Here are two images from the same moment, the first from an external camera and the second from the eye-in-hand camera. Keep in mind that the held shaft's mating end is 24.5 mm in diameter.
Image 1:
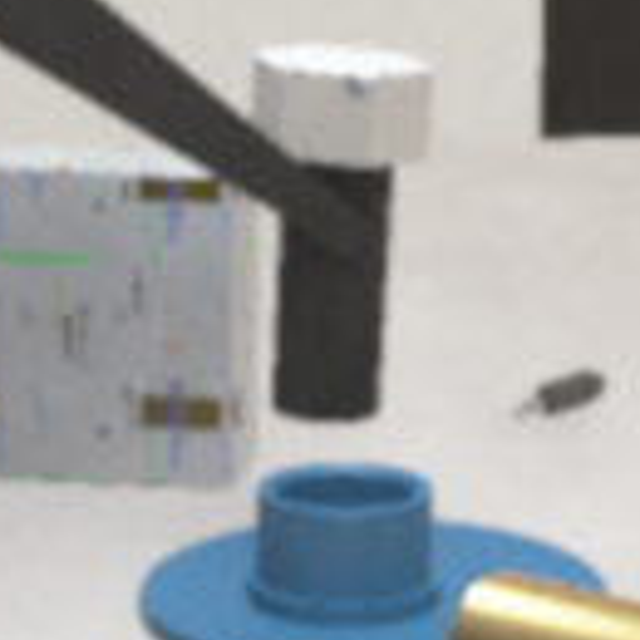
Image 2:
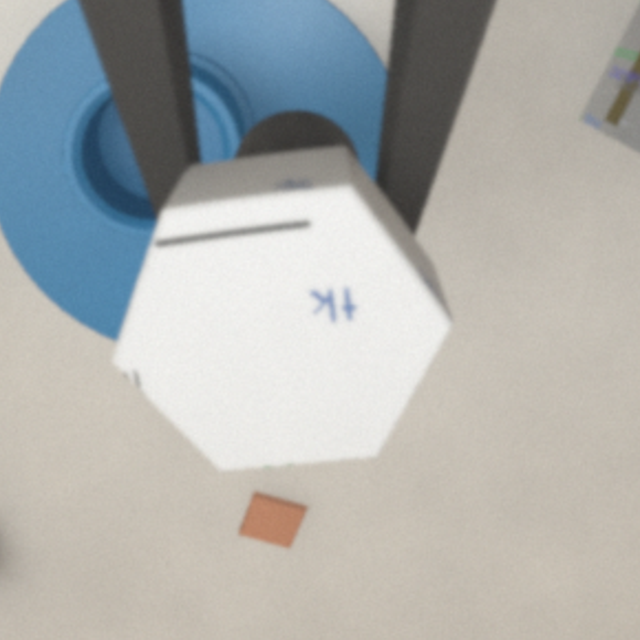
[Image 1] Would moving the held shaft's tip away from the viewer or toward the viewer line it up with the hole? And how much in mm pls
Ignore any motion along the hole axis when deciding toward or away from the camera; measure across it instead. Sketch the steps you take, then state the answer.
Image 1: leading end at [325, 408], hole at [345, 485]
Image 2: leading end at [296, 169], hole at [149, 154]
Let g be the gap along the axis, d the offset away from image 1's camera, and s the offset to the right in image 1
s ≈ -4.6 mm
In image 1 it looks 17.3 mm out along the axis: 0.96 g + 0.29 d = 17.3
In image 2 it looks 23.7 mm across the axis (right is positive): 0.87 d + 0.5 s = 23.7
Solving: g = 9.0 mm, d = 29.9 mm
Answer: Toward, 29.9 mm
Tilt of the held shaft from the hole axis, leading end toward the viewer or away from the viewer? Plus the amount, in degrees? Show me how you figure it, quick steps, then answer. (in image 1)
If it were straight, the held shaft would be seen about 75° from end-on
It's seen about 74° from end-on
Its rear end leans 75 - 74 = 1° toward the viewer, so its leading end points away from the viewer
Answer: Away, 1°
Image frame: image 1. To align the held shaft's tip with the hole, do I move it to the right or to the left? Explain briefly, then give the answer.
Leading end at [325, 408], hole at [345, 485]
Gap along the axis ≈ 9.1 mm
Pushed straight in, it lands at [324, 447]
Its miss has a component of 21.3 px to the left
Scale that way ≈ 4.6 px/mm
Offset = 21.3 / 4.6 = 4.6 mm
Answer: Right
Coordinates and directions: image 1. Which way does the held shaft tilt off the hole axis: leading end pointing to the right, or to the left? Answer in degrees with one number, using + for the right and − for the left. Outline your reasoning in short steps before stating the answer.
Leading end at [325, 408]
50 mm back along its center line: [336, 188]
If it were straight, that would be at [327, 187]
The difference has a component of 9.9 px to the right
At about 4.61 px/mm, that's 9.9 / 4.61 = 2.1 mm
Its rear end leans asin(2.1 / 50) = 2° that way, so its leading end points to the left
Answer: -2
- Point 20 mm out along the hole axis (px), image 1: [346, 395]
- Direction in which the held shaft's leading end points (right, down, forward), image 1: [-0.08, 0.96, 0.26]
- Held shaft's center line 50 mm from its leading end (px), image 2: [287, 255]
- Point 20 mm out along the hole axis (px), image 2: [132, 175]
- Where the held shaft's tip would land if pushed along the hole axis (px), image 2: [296, 160]
